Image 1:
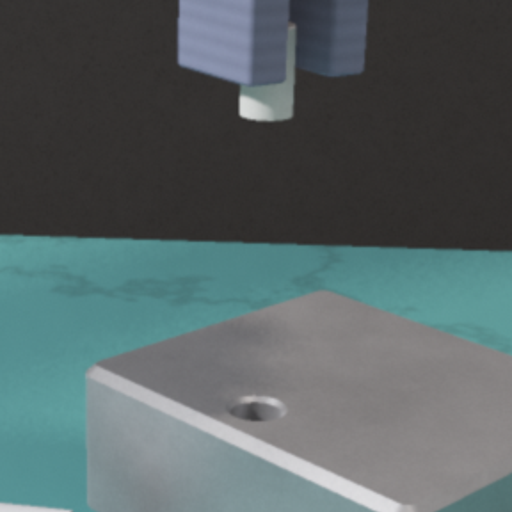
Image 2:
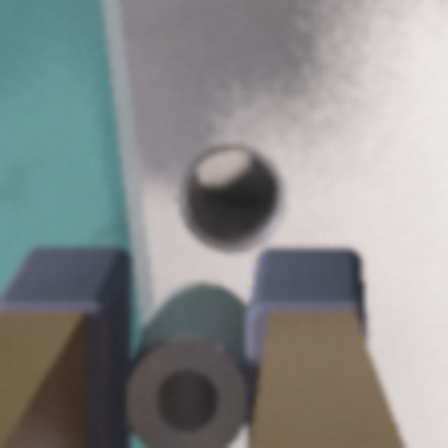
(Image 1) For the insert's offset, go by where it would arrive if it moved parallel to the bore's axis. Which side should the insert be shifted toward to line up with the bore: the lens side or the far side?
the lens side
